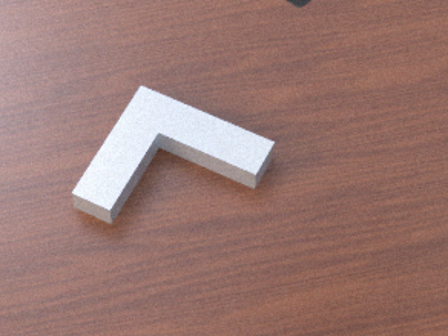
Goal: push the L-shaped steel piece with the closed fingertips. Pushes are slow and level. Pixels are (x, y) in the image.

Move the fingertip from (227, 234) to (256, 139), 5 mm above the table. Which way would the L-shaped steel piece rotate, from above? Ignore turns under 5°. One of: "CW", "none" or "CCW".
CCW
